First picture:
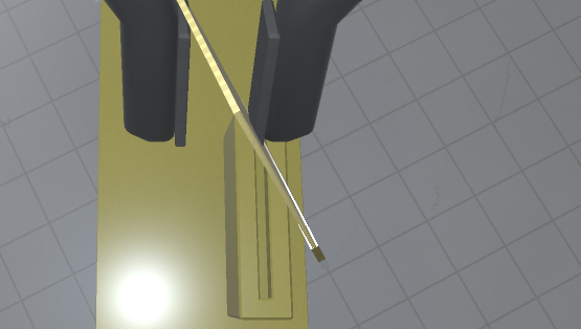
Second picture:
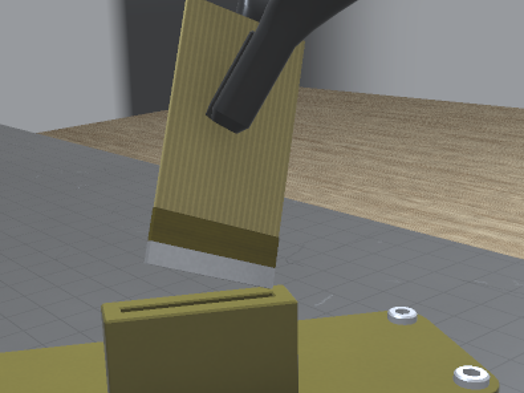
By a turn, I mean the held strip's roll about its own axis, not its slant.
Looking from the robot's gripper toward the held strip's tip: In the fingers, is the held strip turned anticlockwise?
yes
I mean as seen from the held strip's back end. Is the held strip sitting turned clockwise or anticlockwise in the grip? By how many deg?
anticlockwise, 19°
